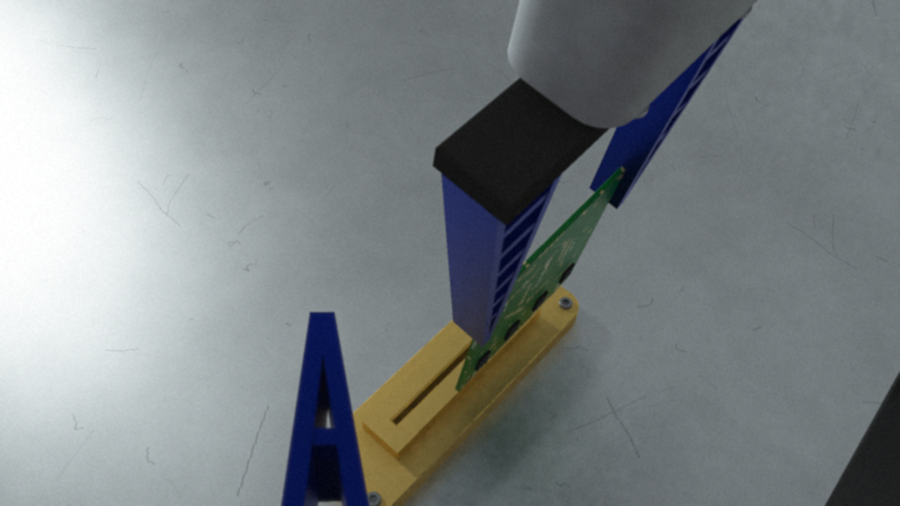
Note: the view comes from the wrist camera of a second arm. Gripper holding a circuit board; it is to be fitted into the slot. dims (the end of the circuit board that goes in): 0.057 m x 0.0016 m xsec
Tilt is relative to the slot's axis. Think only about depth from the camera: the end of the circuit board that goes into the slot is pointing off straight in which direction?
Away from the camera
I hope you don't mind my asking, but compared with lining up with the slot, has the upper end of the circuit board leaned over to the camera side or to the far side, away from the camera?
Camera side
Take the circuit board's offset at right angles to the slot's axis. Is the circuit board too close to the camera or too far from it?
Too far
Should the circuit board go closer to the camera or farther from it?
Closer
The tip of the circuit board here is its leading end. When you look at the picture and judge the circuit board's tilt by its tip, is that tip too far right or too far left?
The tip is too far left.
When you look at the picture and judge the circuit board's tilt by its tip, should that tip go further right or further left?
The tip should go further right.
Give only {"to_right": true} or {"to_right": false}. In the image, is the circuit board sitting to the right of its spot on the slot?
{"to_right": true}
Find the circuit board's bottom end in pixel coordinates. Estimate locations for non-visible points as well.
(514, 331)
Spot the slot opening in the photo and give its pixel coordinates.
(455, 362)
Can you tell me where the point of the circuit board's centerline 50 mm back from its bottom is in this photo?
(547, 258)
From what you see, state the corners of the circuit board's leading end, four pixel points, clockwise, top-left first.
(563, 276), (566, 279), (460, 390), (456, 387)
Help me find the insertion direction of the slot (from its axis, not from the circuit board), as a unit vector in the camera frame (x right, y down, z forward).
[-0.02, 0.59, 0.81]
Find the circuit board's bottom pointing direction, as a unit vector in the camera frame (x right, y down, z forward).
[-0.11, 0.48, 0.87]
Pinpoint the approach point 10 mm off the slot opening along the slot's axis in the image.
(456, 347)
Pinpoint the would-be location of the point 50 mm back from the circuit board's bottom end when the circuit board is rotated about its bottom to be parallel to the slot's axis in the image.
(529, 238)
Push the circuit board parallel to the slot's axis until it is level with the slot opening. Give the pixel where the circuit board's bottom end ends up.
(512, 343)
